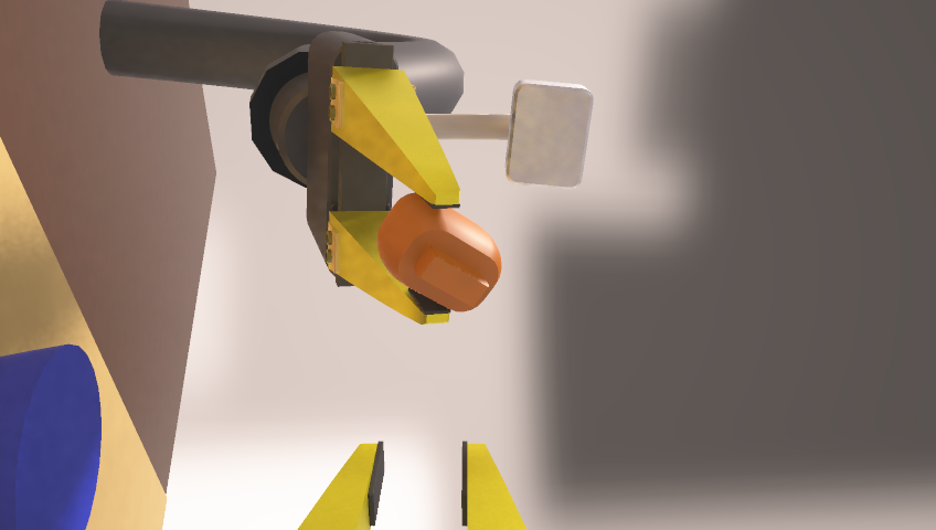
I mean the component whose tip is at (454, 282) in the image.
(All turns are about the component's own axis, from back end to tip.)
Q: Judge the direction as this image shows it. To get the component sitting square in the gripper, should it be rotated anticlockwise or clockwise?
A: anticlockwise
